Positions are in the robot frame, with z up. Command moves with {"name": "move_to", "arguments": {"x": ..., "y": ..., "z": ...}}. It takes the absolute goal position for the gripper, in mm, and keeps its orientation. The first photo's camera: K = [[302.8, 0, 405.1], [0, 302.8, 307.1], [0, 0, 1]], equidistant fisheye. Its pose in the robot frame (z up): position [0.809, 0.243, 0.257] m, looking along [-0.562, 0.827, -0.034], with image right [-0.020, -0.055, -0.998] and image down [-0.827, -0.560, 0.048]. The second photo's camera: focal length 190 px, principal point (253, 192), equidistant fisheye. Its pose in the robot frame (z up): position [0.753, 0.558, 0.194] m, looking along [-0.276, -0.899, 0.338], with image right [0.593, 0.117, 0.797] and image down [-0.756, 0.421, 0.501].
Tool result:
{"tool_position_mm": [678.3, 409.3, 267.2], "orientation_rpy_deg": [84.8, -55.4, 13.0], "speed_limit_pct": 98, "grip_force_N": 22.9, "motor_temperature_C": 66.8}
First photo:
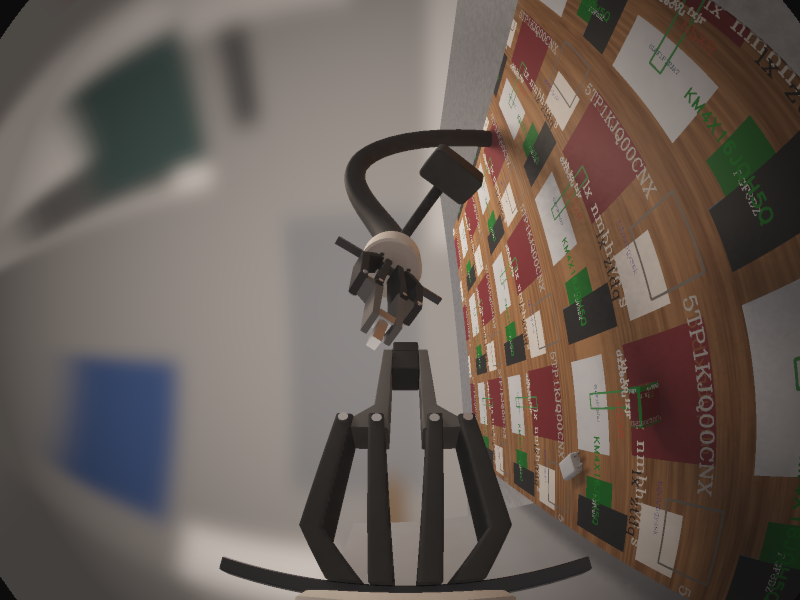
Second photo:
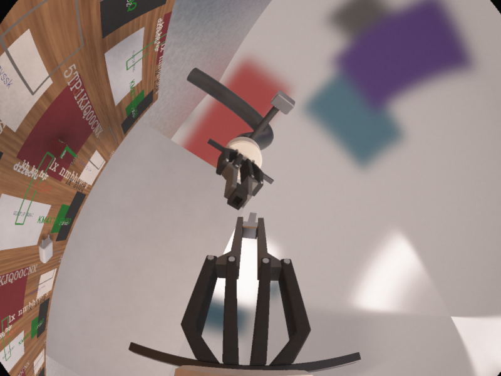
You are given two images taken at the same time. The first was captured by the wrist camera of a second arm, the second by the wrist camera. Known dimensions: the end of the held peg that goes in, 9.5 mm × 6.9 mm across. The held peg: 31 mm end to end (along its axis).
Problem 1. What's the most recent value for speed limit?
98%
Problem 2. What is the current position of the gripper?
[678.3, 409.3, 267.2]
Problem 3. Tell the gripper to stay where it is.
{"name": "move_to", "arguments": {"x": 678.3, "y": 409.3, "z": 267.2}}
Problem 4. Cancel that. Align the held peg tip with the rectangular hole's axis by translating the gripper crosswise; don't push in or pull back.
{"name": "move_to", "arguments": {"x": 678.3, "y": 408.2, "z": 246.3}}
